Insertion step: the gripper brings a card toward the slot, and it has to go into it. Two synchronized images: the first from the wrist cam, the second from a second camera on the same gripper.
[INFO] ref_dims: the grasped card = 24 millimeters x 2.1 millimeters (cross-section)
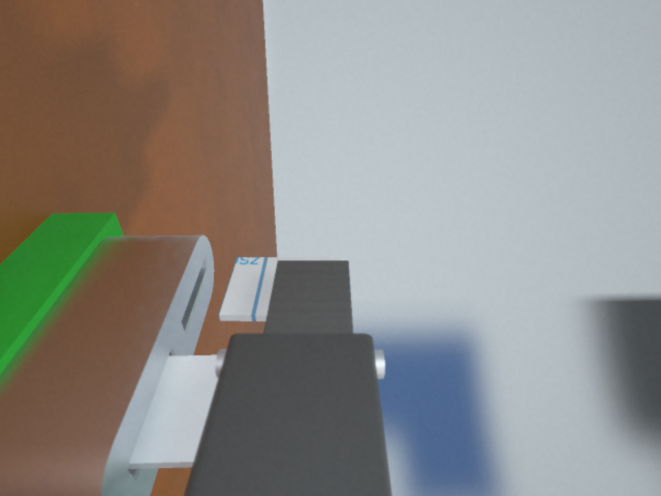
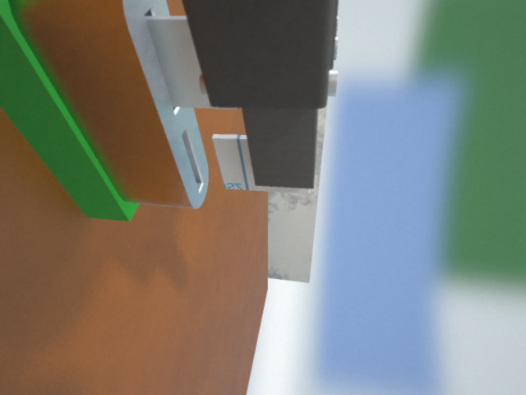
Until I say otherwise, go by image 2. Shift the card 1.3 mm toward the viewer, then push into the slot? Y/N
Yes. It's already straight, so go ahead.
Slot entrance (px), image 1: (196, 291)
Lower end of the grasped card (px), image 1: (228, 286)
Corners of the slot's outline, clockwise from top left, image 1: (205, 257), (208, 267), (186, 332), (182, 321)
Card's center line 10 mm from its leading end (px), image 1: (264, 286)
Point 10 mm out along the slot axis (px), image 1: (232, 291)
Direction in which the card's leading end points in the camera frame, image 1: [-1.00, 0.00, 0.01]
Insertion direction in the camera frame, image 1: [-1.00, 0.02, -0.02]
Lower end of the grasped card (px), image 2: (219, 163)
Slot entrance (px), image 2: (193, 161)
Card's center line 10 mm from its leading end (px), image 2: (246, 164)
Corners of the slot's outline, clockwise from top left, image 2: (186, 127), (202, 183), (199, 191), (182, 135)
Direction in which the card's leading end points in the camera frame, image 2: [-0.98, -0.06, 0.17]
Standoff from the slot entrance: 8.9 mm
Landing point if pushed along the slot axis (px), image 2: (195, 162)
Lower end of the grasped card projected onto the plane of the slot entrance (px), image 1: (196, 287)
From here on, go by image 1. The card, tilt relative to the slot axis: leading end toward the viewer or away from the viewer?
Away
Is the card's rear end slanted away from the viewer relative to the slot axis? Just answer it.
No
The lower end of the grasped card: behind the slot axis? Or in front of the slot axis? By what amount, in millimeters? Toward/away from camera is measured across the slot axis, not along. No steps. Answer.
0.0 mm
